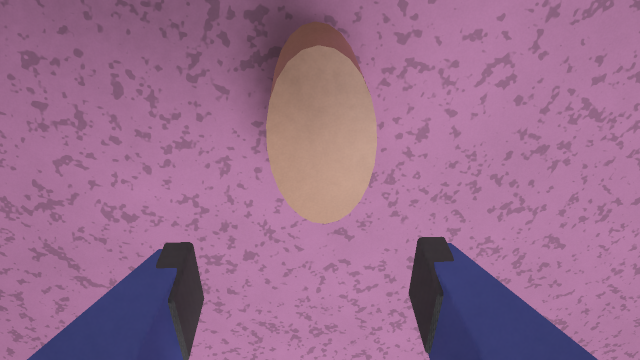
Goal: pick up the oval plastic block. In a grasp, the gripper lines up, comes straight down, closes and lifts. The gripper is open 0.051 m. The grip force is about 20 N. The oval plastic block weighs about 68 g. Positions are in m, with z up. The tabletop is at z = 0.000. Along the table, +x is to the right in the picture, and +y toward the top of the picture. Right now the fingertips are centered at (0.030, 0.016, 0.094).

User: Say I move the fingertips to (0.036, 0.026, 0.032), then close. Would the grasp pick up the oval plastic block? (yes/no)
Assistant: yes
